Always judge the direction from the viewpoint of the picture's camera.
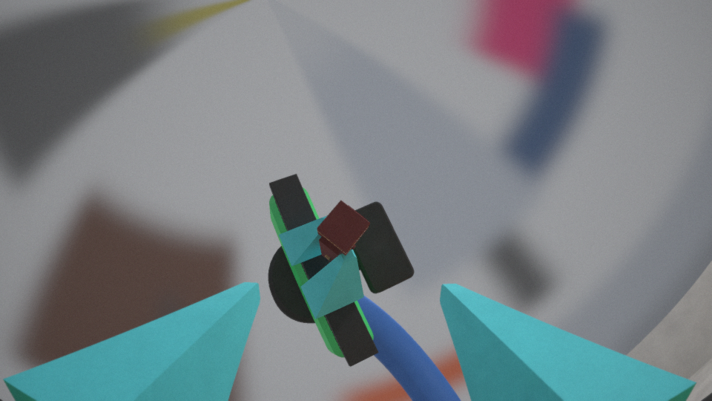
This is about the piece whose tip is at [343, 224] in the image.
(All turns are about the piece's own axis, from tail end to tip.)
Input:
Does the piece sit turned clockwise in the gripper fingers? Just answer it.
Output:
no

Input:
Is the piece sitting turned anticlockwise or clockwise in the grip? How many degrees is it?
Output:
27° anticlockwise
